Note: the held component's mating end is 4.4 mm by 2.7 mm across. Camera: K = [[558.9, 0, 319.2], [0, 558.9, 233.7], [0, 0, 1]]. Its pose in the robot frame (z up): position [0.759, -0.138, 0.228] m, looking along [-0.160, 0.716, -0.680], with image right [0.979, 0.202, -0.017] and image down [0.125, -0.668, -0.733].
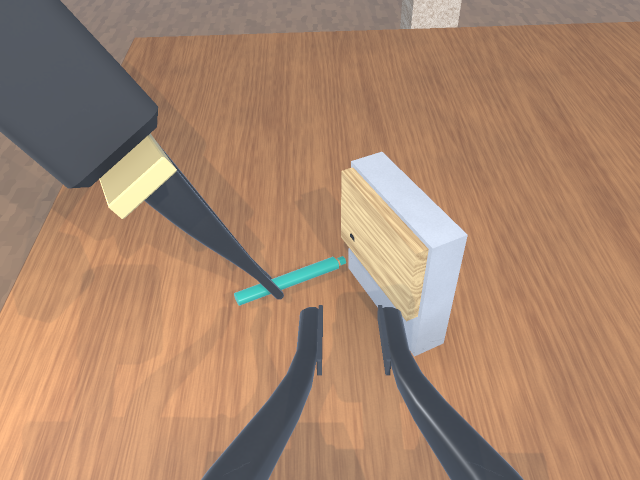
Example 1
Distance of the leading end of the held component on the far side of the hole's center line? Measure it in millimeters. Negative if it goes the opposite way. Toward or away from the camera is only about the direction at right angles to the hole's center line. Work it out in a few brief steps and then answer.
Tip at (344, 259), hole at (352, 237)
Gap along the axis ≈ 6.6 mm
Pushed straight in, it lands at (355, 255)
Its miss has a component of 3.1 px away from the camera
Scale that way ≈ 0.73 px/mm
Offset = 3.1 / 0.73 = 4.2 mm
=> 4.2
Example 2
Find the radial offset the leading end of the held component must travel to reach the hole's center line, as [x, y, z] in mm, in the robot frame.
[-2.4, 3.1, 9.2]
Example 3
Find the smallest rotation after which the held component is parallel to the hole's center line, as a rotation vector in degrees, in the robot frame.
[0, 0, 0]
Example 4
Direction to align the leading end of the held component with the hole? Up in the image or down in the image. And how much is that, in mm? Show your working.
Tip at (344, 259), hole at (352, 237)
Gap along the axis ≈ 6.6 mm
Pushed straight in, it lands at (355, 255)
Its miss has a component of 18.2 px down in the image
Scale that way ≈ 2.0 px/mm
Offset = 18.2 / 2.0 = 9.1 mm
=> up, 9.1 mm
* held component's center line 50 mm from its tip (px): (250, 294)
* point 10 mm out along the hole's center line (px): (334, 243)
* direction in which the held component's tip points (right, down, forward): [0.90, -0.31, 0.32]
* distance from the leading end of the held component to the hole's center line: 10.0 mm
